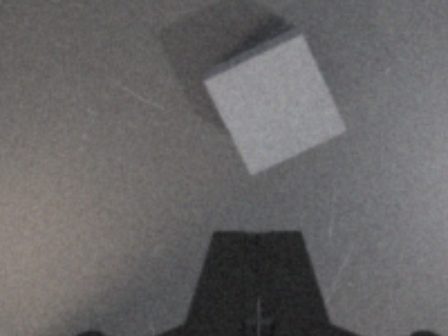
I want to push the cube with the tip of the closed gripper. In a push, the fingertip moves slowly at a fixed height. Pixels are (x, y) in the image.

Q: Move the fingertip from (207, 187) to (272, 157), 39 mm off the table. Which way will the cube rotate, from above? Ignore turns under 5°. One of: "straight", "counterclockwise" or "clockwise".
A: counterclockwise
